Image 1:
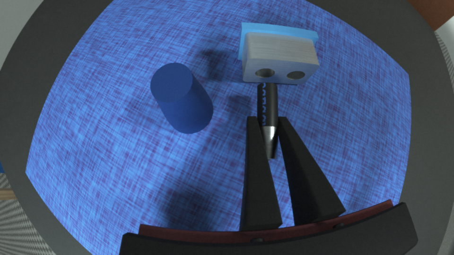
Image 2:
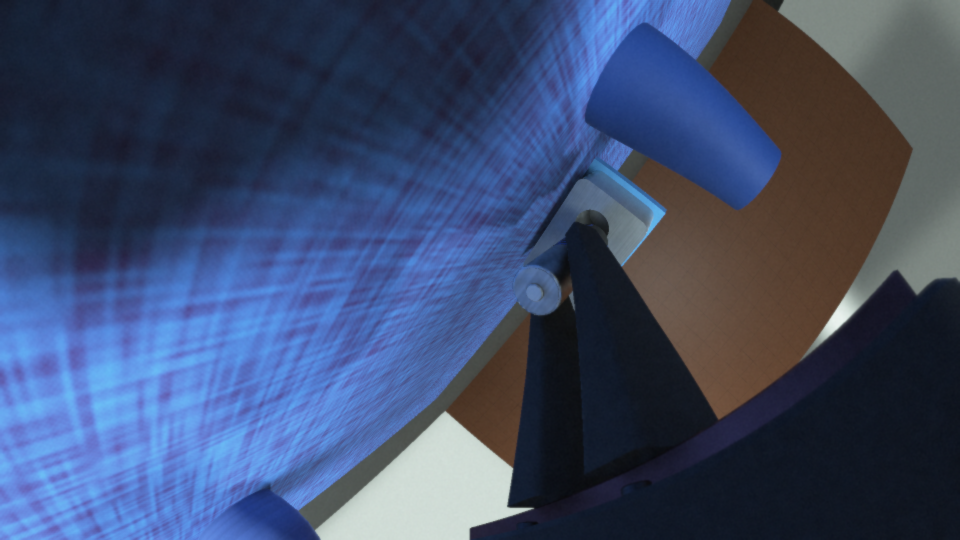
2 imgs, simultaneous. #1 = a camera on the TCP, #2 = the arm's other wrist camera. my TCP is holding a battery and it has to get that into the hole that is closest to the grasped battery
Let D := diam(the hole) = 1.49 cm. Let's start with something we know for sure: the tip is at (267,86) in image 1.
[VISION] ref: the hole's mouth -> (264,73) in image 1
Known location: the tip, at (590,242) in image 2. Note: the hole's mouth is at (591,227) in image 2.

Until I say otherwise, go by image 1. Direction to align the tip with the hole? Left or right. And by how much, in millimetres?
left, 1 mm

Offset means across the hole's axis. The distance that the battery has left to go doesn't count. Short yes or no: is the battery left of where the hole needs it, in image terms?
No

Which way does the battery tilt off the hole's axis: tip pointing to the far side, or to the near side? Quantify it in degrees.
near side, 1°

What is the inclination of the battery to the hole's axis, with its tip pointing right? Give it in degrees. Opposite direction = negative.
3

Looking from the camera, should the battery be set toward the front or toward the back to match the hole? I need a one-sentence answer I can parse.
It should be set toward the back.

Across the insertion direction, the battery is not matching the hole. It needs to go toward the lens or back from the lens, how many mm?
Back from the lens, 4 mm.

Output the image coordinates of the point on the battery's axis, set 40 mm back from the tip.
(267,143)

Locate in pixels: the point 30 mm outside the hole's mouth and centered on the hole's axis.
(268,111)

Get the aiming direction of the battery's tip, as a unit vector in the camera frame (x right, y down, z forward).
[0.05, -0.99, 0.15]

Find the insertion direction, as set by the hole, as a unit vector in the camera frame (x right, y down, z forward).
[0.00, -0.98, 0.19]

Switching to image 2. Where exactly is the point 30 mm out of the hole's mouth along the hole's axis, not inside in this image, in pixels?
(567,252)

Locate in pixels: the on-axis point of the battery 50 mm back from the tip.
(535,291)

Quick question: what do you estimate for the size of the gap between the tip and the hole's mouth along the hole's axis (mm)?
12 mm

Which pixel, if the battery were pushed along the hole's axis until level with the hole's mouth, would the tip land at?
(598,232)

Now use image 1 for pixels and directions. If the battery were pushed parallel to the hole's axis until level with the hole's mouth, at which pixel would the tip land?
(265,71)

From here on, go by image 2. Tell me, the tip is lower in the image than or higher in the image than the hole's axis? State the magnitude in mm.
lower, 2 mm

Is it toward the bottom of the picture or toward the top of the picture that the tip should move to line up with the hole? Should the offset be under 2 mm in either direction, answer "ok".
ok
